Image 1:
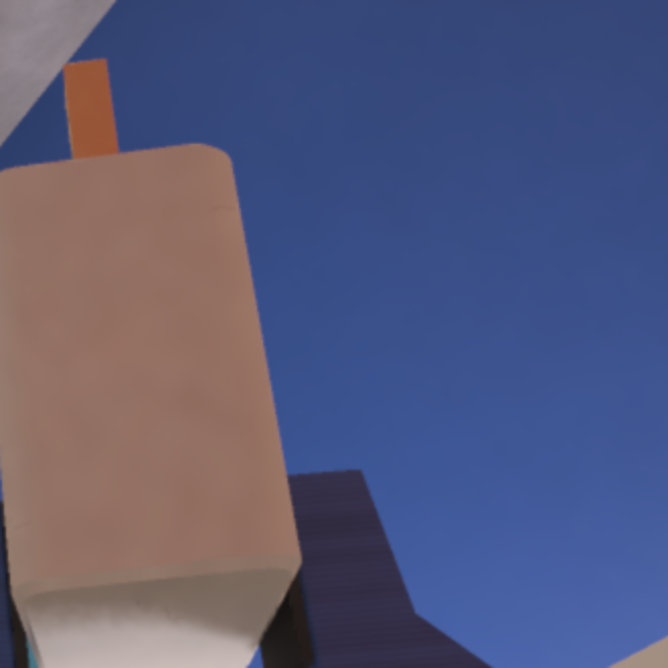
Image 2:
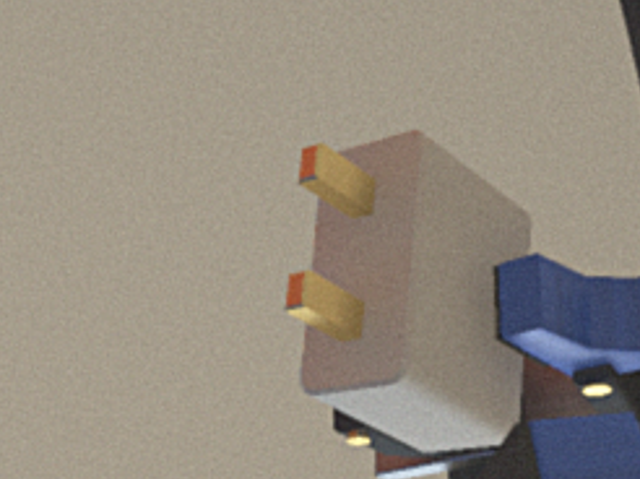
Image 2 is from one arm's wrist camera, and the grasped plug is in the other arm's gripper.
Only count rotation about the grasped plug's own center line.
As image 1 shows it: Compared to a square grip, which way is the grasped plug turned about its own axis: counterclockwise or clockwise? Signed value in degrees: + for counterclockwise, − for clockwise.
5

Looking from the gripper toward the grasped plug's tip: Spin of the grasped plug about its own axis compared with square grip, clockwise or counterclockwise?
Counterclockwise

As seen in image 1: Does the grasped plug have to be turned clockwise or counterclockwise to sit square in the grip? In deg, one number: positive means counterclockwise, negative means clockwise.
-5

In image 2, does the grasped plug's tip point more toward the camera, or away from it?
Toward

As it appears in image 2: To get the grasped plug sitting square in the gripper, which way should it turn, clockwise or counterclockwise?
Counterclockwise
